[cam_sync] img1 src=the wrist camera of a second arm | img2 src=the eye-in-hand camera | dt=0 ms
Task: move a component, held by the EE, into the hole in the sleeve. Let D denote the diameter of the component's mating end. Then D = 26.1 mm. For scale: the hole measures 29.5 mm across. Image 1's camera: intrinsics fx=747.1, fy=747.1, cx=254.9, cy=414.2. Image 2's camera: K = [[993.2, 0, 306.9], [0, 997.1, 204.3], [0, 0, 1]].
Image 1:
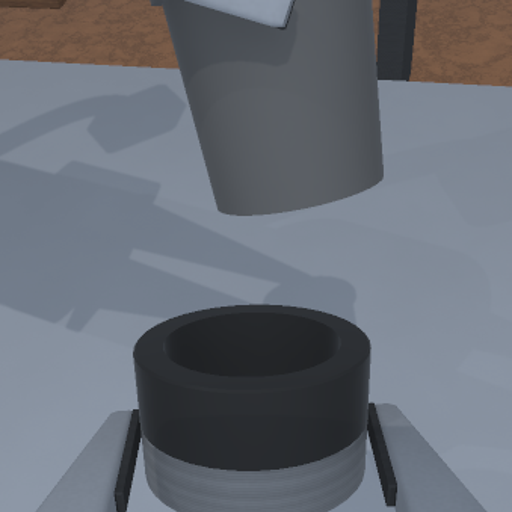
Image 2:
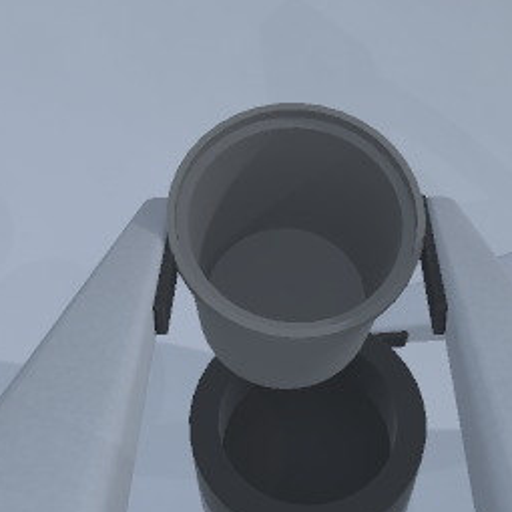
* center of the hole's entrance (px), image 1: (251, 341)
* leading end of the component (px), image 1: (299, 190)
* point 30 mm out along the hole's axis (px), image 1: (246, 151)
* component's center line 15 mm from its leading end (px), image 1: (281, 87)
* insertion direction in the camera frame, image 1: [0.02, 0.89, 0.45]
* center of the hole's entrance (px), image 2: (308, 417)
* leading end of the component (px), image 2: (285, 303)
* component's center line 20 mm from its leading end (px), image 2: (292, 249)
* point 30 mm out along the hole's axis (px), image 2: (313, 326)
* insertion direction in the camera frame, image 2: [-0.02, 0.59, 0.80]
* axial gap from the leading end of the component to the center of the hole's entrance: 23.7 mm
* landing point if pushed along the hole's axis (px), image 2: (284, 376)
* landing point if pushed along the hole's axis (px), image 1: (298, 334)
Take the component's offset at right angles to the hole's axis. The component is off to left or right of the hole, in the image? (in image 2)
Left
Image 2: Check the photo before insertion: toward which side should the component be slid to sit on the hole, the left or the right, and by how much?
The right, 4.1 mm
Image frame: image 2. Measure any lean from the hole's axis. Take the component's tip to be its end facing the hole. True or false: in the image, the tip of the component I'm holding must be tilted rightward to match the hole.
True
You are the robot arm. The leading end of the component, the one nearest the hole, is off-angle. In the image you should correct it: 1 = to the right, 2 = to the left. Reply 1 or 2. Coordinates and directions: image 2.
1
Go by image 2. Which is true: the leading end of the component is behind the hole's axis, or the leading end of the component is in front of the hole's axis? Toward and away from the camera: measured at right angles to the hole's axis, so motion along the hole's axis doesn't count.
behind
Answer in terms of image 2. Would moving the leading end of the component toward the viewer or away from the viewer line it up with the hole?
toward
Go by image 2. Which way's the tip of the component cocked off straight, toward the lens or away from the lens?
Away
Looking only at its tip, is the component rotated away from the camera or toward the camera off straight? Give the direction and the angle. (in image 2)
Away from the camera, 10°
